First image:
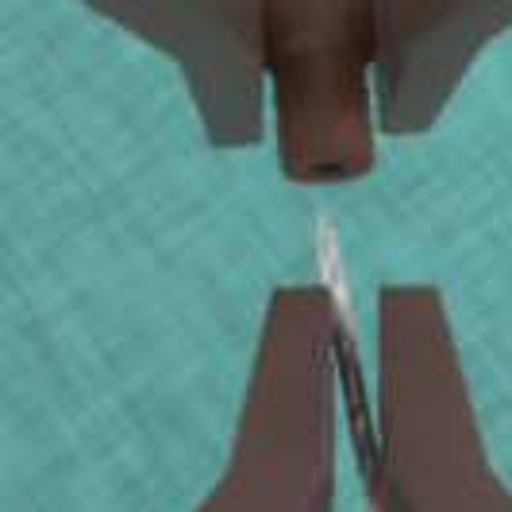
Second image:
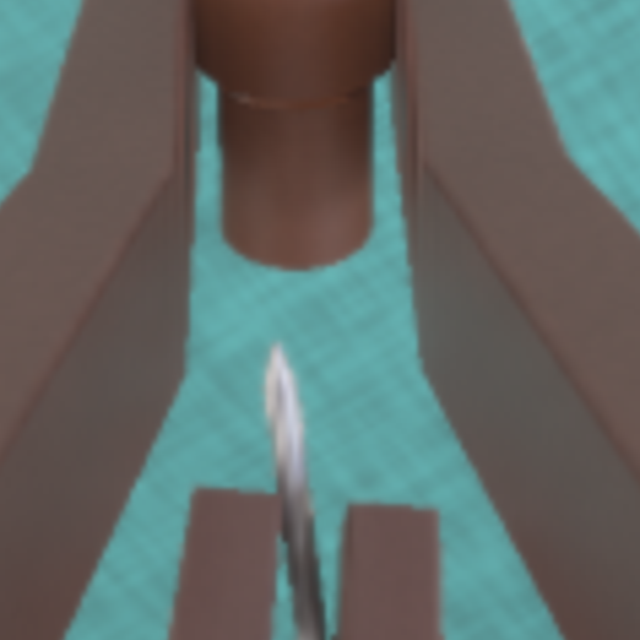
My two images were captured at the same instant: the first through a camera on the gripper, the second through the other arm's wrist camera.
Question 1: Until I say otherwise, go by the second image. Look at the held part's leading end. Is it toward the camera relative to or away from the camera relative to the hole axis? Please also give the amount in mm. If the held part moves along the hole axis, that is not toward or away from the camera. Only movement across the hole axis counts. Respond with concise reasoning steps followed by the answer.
The second image: leading end at [275, 341], hole at [296, 230]
The first image: leading end at [319, 208], hole at [328, 169]
Let g be the gap along the axis, d the offset away from the second image's camera, and s the offset to the right in the second image
s ≈ -1.6 mm
In the second image it looks 7.3 mm out along the axis: 0.85 g - 0.53 d = 7.3
In the first image it looks 4.0 mm out along the axis: 0.94 g + 0.34 d + 0.02 s = 4.0
Solving: g = 5.9 mm, d = -4.4 mm
So: 4.4 mm toward
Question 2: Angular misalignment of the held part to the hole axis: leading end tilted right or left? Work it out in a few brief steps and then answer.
Leading end at [275, 341]
20 mm back along its center line: [305, 587]
If it were straight, that would be at [279, 587]
The difference has a component of 26.4 px right
At about 14.04 px/mm, that's 26.4 / 14.04 = 1.9 mm
Its rear end leans asin(1.9 / 20) = 5° that way, so its leading end points left
So: Left
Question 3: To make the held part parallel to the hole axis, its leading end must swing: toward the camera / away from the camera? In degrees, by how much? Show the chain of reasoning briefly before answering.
Leading end at [275, 341]
20 mm back along its center line: [305, 587]
If it were straight, that would be at [279, 587]
The difference has a component of 1.8 px toward the camera
At about 10.49 px/mm, that's 1.8 / 10.49 = 0.2 mm
Its rear end leans asin(0.2 / 20) = 1° that way, so its leading end points away from the camera
So: 1° toward
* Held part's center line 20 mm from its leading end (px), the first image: [355, 399]
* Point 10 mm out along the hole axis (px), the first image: [336, 257]
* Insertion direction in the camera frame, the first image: [-0.09, -0.92, 0.37]
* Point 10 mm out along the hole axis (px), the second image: [298, 355]
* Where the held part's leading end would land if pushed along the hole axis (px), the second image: [273, 266]
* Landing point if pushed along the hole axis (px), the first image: [314, 155]
